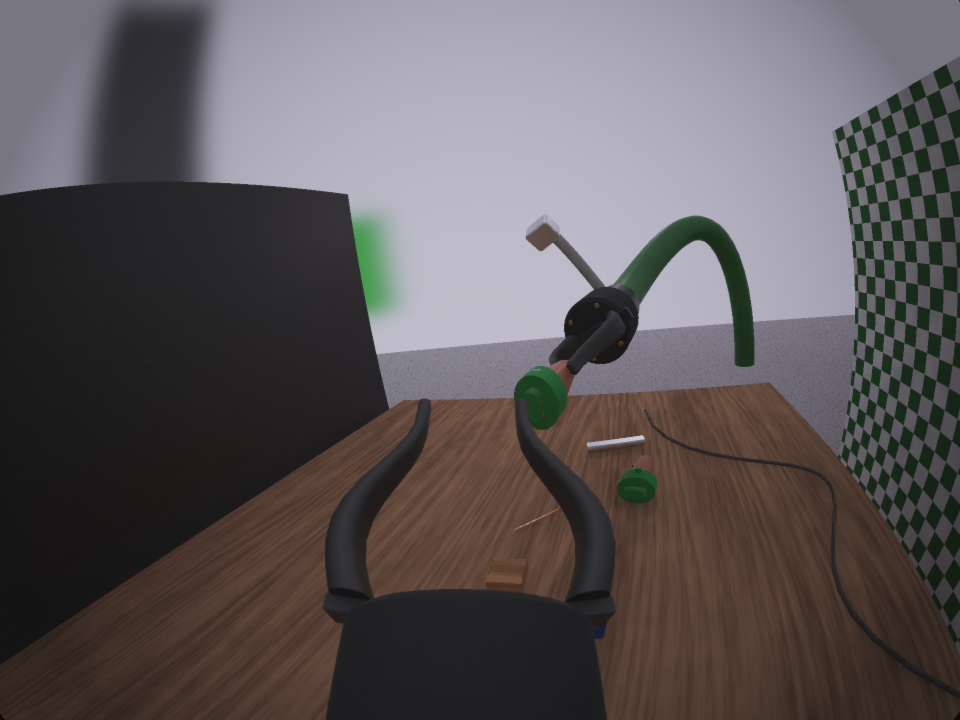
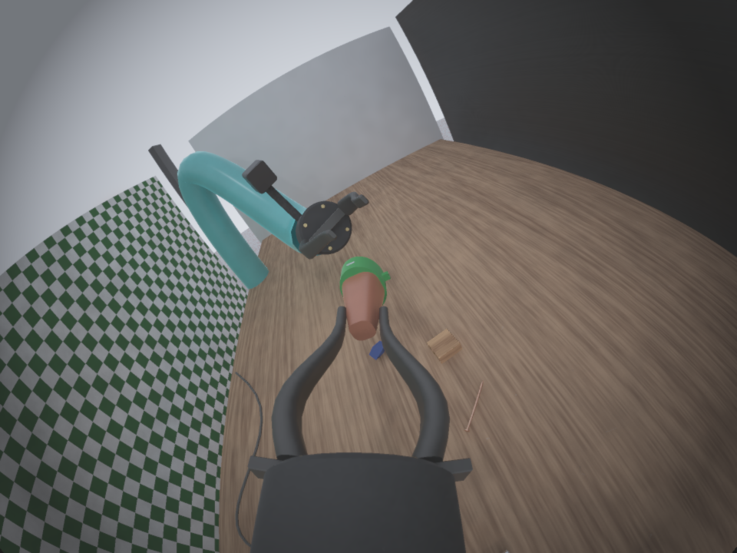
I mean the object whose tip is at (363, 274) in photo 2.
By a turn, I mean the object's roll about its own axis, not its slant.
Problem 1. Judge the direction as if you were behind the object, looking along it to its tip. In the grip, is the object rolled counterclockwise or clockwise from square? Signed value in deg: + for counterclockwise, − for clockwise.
26.8

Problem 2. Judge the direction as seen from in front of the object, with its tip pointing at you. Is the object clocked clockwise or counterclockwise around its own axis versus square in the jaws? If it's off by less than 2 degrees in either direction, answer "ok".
Clockwise

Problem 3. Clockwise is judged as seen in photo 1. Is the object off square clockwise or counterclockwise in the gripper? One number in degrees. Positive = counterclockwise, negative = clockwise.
-26.8

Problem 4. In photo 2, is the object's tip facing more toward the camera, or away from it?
Away

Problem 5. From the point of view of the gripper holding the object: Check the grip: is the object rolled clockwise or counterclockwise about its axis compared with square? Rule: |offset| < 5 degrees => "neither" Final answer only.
Counterclockwise
